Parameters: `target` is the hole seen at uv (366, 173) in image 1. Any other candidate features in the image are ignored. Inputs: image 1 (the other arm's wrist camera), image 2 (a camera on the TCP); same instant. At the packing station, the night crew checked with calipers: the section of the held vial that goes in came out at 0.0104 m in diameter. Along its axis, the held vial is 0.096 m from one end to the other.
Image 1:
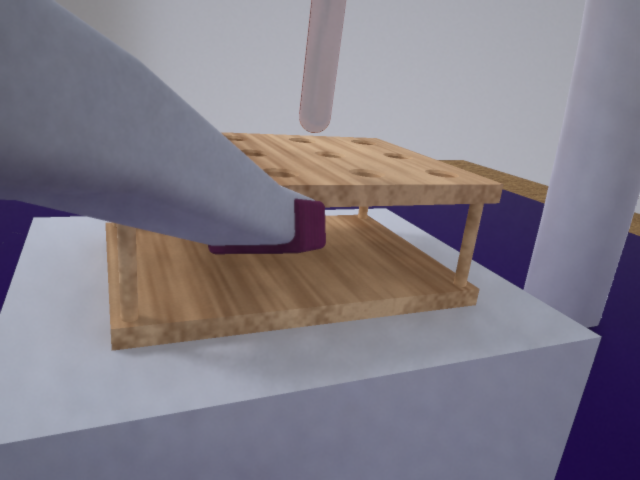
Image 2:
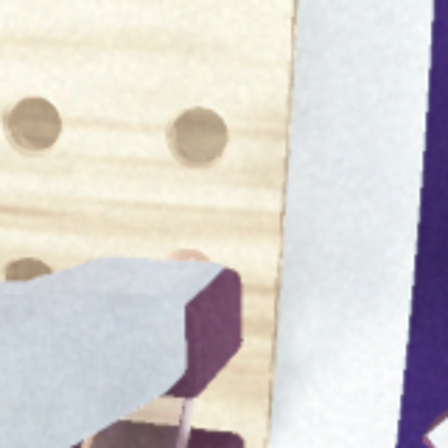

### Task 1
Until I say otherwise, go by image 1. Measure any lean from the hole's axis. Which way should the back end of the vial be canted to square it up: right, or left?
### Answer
It should be canted left.
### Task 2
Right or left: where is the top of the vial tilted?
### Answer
right
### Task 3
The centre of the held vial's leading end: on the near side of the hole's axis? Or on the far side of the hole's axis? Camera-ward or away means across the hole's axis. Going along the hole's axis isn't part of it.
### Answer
near side
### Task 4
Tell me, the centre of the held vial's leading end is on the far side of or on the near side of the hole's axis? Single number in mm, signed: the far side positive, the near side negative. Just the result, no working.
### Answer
-10.8
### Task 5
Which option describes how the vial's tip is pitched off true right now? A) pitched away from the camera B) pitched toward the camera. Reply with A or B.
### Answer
A
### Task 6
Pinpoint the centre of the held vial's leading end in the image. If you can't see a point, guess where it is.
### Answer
(312, 132)
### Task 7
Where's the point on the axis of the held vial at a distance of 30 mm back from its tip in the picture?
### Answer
(324, 34)
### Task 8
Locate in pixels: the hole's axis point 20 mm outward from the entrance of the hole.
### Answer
(374, 115)
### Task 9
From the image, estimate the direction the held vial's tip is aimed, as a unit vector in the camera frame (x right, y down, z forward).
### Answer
[-0.13, 0.91, 0.38]
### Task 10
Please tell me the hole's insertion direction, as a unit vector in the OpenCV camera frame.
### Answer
[-0.10, 0.94, 0.34]
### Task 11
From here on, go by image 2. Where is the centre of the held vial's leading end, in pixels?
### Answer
(189, 270)
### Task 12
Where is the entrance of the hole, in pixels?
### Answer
(198, 135)
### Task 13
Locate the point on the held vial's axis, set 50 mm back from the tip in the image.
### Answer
(160, 367)
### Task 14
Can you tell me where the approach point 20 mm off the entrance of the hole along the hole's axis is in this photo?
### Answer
(184, 150)
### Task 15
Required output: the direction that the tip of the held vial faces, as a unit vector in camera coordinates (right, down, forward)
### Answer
[0.04, -0.03, 1.00]
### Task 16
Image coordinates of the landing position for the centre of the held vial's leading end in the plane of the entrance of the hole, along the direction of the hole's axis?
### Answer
(198, 252)
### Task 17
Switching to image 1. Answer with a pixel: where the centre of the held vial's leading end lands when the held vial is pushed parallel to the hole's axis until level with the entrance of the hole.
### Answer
(309, 173)
